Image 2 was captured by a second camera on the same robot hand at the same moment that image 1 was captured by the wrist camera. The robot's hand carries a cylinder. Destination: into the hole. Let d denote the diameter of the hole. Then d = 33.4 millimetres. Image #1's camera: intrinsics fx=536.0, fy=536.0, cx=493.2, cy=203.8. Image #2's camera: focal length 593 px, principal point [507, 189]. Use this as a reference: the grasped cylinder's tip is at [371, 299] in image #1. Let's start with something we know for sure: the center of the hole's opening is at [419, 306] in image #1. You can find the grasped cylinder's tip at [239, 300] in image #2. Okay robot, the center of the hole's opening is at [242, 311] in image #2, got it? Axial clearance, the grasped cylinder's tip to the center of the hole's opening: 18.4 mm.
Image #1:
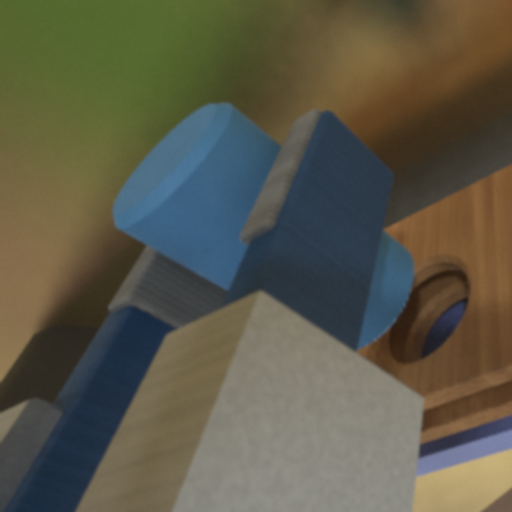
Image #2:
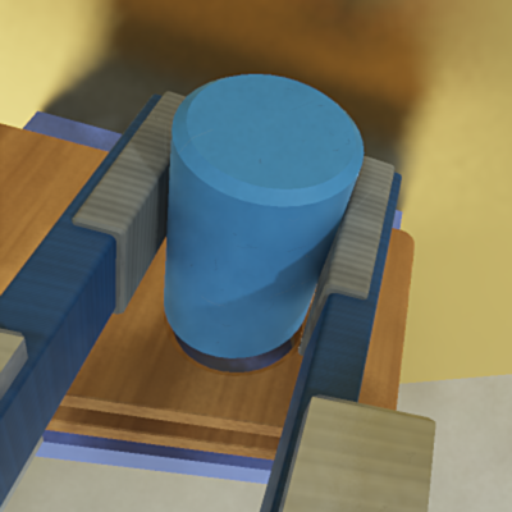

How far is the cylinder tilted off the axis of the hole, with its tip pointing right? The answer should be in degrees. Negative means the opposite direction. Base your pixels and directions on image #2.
0.7
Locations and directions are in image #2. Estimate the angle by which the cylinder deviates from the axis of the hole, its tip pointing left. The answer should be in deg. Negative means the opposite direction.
-0.7
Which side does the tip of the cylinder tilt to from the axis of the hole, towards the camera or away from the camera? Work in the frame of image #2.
away
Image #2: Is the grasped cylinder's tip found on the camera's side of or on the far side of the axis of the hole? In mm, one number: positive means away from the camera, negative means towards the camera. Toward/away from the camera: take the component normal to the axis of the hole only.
-8.0
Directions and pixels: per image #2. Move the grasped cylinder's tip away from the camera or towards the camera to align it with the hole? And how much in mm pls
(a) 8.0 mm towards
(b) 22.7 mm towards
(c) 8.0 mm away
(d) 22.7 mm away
c
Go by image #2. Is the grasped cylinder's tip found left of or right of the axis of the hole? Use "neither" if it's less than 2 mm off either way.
neither
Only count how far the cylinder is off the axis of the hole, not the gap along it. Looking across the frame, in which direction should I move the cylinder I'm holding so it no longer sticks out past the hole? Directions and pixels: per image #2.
To the right.
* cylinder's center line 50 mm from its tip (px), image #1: [207, 185]
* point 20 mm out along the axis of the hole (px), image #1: [373, 271]
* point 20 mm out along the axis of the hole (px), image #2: [253, 270]
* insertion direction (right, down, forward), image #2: [-0.42, 0.65, 0.64]
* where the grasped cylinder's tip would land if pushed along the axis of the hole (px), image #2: [230, 337]
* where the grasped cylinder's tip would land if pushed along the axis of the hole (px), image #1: [415, 331]
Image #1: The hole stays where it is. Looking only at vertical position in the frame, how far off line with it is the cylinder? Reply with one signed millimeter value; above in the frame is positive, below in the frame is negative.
-6.1 mm
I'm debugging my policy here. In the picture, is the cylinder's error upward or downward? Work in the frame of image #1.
Downward
